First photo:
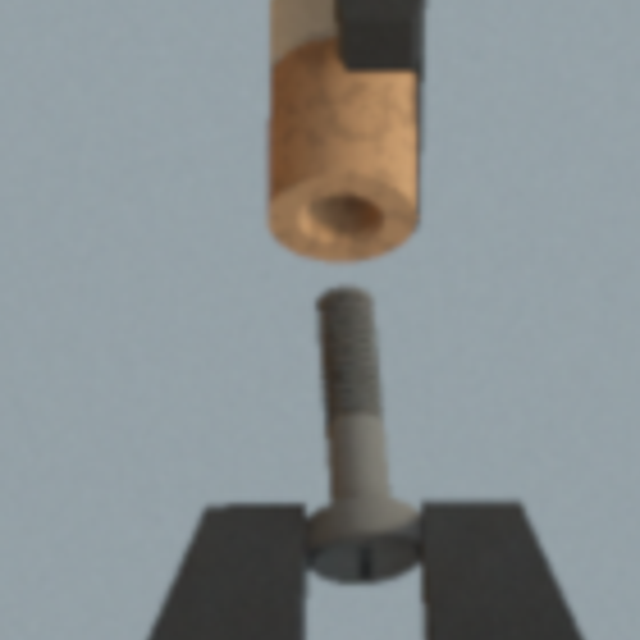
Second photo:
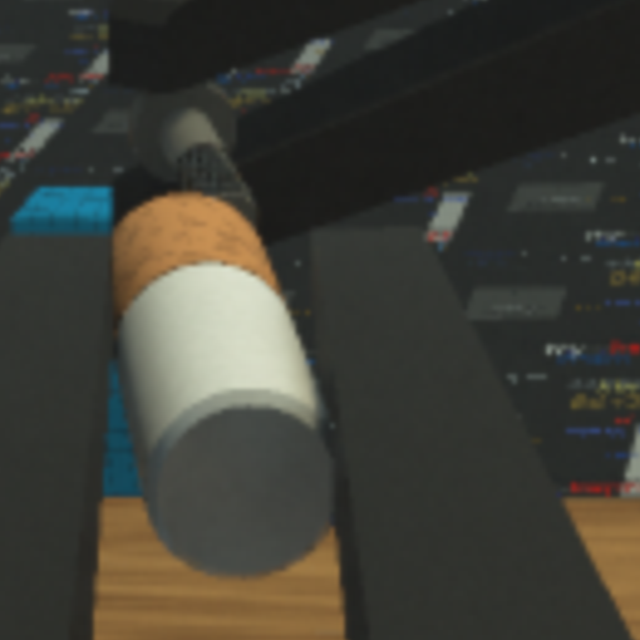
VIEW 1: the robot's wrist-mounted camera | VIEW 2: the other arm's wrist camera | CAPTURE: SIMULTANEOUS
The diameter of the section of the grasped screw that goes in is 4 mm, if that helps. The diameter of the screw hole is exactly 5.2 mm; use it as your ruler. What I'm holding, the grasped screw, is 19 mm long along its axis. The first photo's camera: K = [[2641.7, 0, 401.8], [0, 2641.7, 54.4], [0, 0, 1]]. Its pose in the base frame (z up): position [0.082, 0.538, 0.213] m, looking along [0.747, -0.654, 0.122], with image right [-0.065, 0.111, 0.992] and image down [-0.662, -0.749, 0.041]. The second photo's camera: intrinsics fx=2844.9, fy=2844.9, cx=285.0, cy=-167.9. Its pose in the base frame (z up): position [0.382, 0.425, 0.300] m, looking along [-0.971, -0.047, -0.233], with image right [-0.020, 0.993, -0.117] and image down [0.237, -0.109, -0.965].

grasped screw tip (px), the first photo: (344, 299)
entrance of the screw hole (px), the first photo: (341, 219)
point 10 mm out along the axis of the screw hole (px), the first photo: (342, 338)
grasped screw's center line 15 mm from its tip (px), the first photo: (360, 503)
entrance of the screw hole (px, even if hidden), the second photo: (182, 274)
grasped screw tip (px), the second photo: (230, 219)
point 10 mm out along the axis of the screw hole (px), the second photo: (167, 223)
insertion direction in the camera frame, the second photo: [0.14, 0.19, -0.97]
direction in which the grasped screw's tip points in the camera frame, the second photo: [0.22, 0.25, -0.94]
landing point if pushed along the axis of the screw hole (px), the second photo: (248, 268)
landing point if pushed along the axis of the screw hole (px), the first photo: (344, 184)
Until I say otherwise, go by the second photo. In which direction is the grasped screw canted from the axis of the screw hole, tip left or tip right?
right
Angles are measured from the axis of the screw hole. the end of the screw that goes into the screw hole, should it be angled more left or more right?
left
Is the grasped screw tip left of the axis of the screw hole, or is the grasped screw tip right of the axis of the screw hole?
right
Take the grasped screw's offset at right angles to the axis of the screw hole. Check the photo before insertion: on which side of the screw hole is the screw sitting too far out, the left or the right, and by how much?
The right, 4 mm
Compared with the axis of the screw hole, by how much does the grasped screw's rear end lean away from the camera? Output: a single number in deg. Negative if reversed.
-5
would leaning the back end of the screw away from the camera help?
yes
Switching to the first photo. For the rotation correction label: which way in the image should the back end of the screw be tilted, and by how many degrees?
Left, 4°
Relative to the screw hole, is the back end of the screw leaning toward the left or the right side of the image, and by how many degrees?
Toward the right side, 4 degrees
